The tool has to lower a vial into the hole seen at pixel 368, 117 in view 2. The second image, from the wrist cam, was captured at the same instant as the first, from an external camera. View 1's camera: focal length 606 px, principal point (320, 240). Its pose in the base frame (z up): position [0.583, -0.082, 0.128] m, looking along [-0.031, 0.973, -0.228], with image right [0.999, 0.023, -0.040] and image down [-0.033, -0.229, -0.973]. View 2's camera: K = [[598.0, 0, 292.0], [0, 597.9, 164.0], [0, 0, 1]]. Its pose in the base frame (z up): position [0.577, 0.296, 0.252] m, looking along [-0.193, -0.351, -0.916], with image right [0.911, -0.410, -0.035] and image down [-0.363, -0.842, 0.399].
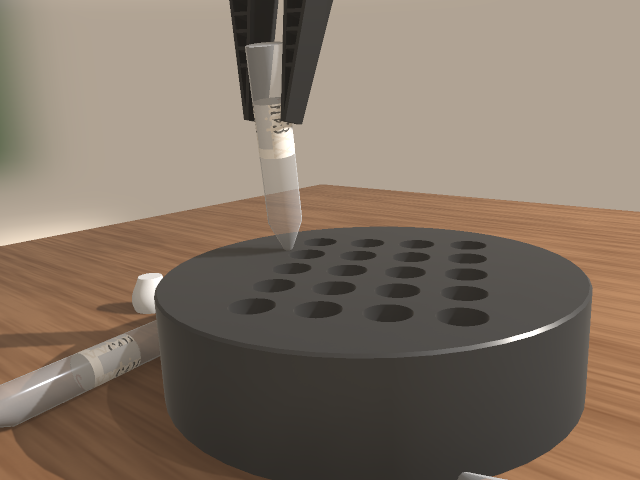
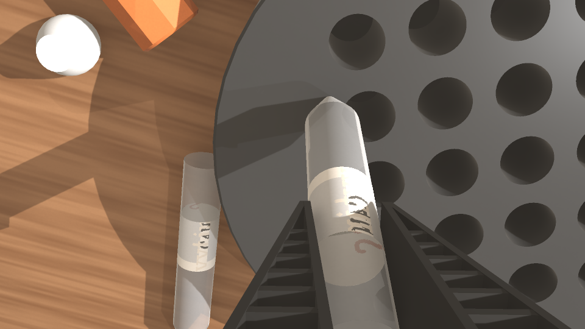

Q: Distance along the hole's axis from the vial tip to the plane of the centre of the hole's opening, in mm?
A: 0.6 mm
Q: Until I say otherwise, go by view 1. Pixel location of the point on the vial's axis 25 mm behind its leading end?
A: (283, 205)
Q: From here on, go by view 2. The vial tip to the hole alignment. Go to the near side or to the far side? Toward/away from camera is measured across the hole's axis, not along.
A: Far side
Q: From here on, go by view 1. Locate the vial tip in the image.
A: (288, 248)
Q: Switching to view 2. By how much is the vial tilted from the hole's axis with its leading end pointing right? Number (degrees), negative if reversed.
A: 0
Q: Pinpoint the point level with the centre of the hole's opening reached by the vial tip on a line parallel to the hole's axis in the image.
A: (329, 101)
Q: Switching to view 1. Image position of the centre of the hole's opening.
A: (306, 254)
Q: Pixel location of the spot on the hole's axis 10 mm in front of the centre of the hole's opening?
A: (306, 235)
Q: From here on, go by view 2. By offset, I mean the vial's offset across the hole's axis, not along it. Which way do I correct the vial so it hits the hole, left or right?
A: right
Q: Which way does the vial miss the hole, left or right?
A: left
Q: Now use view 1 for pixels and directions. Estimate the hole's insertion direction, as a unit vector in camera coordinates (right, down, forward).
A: [0.04, 0.97, 0.23]
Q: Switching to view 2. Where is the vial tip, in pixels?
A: (329, 101)
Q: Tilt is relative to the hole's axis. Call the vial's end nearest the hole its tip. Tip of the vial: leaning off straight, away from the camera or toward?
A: Toward
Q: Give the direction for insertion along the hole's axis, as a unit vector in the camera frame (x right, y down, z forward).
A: [0.03, -0.40, 0.92]
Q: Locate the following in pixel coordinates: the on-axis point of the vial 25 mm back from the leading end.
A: (334, 139)
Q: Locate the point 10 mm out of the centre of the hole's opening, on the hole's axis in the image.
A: (370, 126)
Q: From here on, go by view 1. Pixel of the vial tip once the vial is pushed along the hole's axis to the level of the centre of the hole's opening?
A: (288, 249)
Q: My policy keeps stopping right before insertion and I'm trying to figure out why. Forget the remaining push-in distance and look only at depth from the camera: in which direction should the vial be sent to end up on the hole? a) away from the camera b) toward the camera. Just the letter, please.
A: b
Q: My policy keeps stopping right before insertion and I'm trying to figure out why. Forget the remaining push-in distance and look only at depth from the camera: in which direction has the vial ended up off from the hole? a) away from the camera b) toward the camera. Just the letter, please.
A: a
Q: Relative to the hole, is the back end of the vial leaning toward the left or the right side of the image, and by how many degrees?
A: Toward the left side, 3 degrees
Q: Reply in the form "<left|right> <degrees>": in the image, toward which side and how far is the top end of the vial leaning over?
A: left 3
